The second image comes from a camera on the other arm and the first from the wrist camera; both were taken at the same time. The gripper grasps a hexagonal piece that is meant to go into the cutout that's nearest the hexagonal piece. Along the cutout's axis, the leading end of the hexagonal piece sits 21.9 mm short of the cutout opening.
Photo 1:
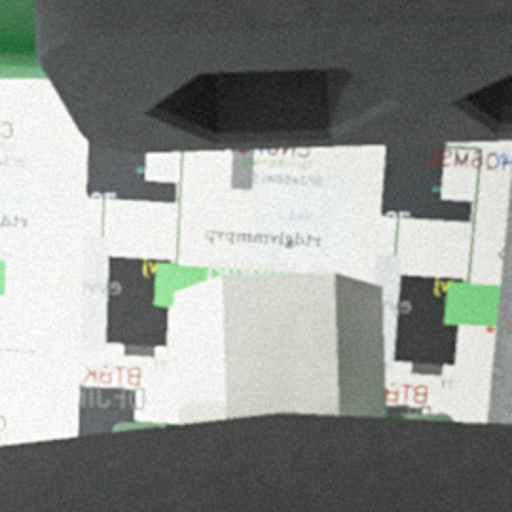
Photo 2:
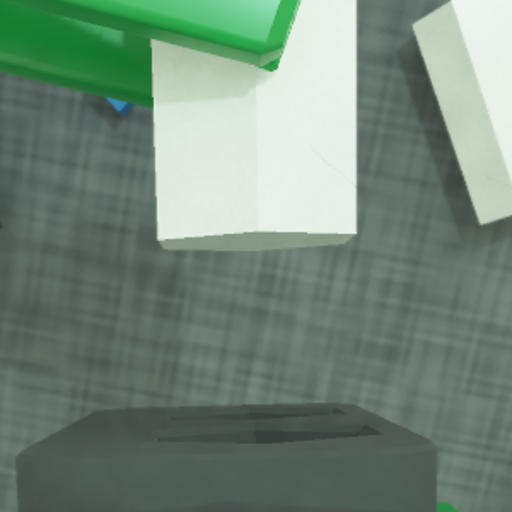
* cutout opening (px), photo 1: (272, 109)
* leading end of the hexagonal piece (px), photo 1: (278, 289)
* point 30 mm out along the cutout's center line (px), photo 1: (280, 357)
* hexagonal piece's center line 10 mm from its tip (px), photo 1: (281, 372)
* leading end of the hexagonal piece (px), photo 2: (255, 242)
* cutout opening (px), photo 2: (258, 432)
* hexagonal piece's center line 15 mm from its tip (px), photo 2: (252, 104)
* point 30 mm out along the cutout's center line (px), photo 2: (253, 168)
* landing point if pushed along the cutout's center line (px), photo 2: (258, 432)
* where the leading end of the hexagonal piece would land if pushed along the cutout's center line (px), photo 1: (272, 109)

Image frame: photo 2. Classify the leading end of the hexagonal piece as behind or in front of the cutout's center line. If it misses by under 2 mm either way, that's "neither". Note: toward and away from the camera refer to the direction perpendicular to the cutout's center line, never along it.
neither

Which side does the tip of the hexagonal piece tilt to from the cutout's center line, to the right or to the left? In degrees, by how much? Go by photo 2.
0 degrees
